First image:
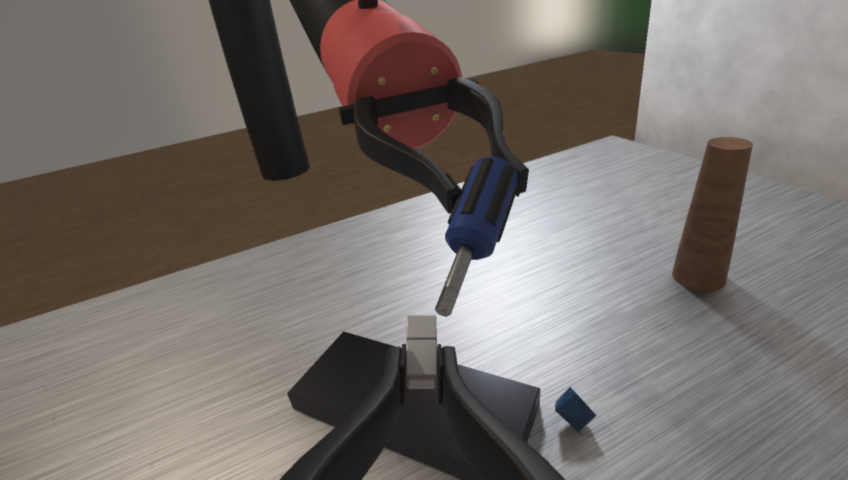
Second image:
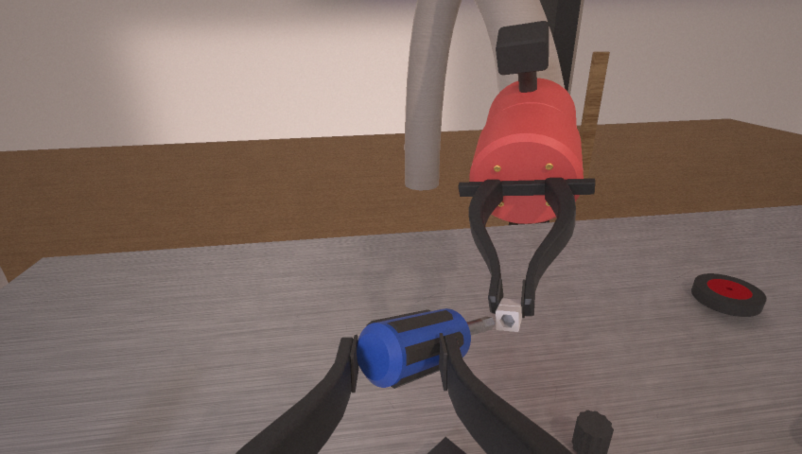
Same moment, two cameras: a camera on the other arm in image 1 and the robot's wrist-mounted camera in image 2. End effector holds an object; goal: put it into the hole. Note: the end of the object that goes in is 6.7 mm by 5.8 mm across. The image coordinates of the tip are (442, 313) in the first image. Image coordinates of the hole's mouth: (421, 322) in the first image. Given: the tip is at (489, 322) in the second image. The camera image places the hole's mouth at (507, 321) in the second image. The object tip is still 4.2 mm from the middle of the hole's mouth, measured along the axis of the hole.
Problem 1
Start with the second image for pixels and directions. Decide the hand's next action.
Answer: Swing the object's rear end 22° to the right, pivoting on its tip. Move the object 7.3 mm to the right and 3.0 mm nearer to the camera. Then slide it straight in.
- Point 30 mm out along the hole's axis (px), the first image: (421, 260)
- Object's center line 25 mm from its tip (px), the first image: (462, 260)
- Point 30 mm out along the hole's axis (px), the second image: (499, 343)
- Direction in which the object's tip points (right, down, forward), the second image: [0.66, 0.03, 0.75]
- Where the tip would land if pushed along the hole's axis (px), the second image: (490, 320)
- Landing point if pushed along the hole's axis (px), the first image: (442, 322)
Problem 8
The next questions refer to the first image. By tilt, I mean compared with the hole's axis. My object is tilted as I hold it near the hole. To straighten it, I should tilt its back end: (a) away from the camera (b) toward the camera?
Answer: a
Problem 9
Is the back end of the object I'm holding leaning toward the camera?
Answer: Yes.
